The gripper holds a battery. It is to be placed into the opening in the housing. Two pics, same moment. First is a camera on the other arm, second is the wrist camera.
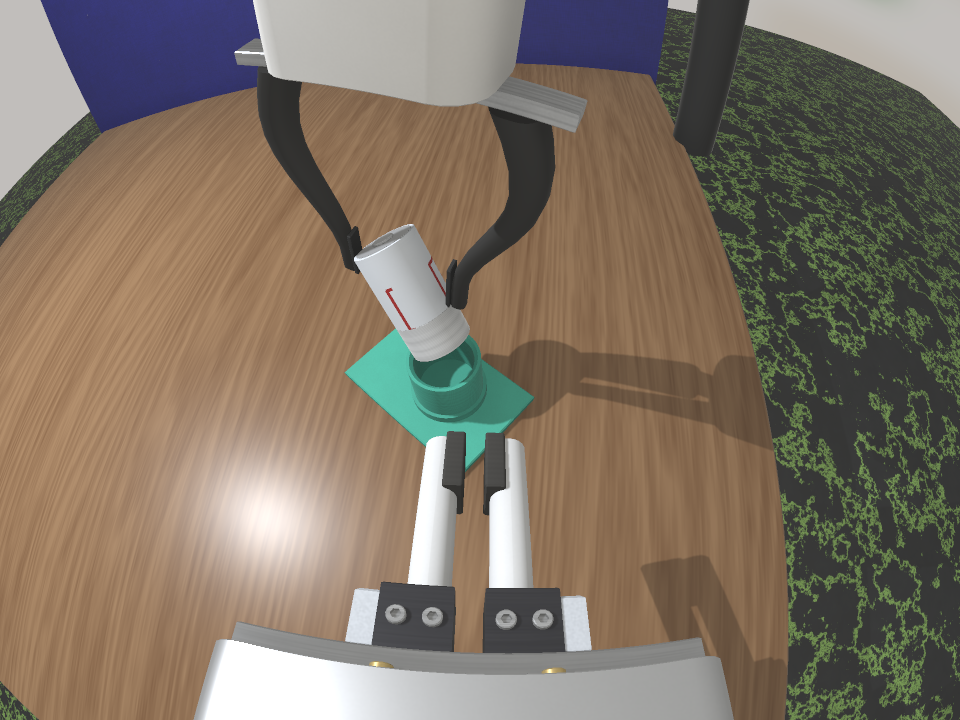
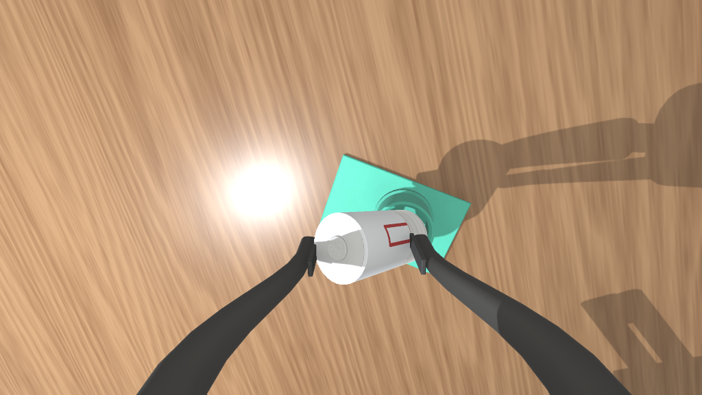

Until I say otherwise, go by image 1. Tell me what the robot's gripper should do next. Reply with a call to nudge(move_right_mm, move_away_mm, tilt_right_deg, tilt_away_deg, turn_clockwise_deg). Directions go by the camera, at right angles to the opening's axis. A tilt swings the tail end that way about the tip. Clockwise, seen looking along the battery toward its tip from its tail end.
nudge(-1.1, -1.5, 17, -27, 0)
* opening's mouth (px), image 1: (443, 358)
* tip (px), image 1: (441, 341)
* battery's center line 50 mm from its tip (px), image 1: (394, 260)
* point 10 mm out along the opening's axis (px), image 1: (440, 347)
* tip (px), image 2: (403, 236)
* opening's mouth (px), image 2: (402, 231)
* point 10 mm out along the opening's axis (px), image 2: (402, 237)
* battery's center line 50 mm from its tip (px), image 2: (353, 245)
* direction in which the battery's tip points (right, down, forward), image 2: [0.63, 0.01, 0.78]
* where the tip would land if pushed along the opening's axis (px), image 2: (403, 229)
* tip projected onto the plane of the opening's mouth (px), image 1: (444, 355)
